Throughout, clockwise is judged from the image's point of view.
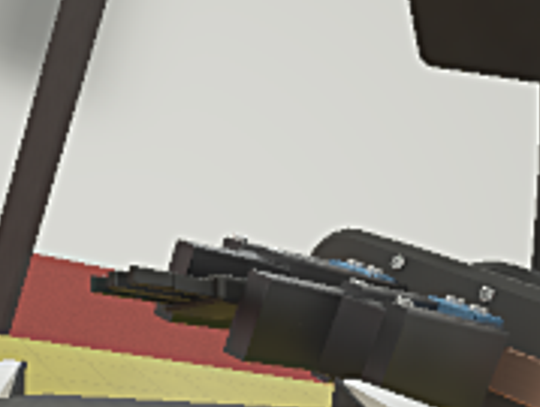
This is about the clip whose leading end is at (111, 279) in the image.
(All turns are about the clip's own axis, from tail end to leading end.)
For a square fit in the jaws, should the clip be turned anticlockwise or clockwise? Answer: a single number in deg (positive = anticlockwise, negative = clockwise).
-27
